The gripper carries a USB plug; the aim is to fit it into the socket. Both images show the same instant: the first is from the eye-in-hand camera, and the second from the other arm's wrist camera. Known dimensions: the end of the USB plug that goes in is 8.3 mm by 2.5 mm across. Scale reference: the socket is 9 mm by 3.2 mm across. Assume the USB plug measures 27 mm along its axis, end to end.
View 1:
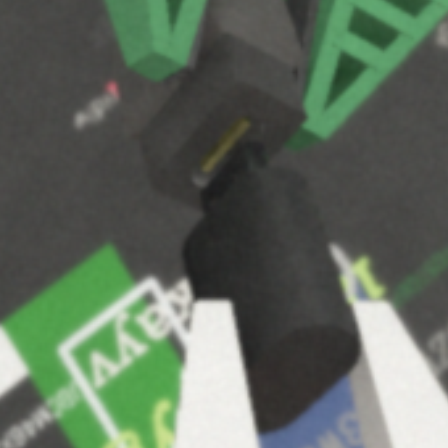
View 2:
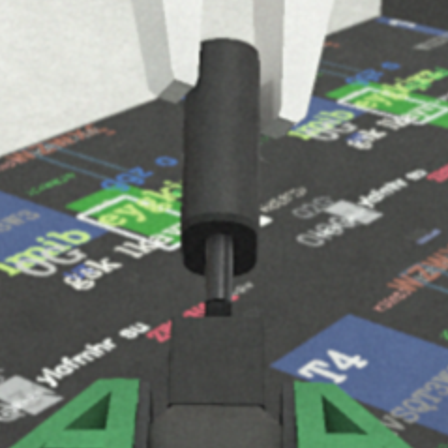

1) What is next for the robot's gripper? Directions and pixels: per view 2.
It's lined up and straight, so guide it straight in.
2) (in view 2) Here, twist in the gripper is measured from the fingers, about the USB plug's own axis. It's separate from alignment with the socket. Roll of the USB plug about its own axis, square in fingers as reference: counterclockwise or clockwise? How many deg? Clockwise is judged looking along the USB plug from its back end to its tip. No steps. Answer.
31° clockwise
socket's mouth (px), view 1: (227, 152)
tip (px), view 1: (231, 171)
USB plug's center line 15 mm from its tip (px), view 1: (260, 280)
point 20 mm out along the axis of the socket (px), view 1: (266, 296)
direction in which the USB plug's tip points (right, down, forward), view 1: [-0.03, -0.70, 0.71]
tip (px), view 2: (218, 318)
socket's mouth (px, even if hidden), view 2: (217, 346)
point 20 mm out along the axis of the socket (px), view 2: (221, 156)
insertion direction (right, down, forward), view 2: [-0.01, 0.86, -0.50]
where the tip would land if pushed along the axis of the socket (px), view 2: (217, 346)
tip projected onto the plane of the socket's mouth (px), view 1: (226, 152)
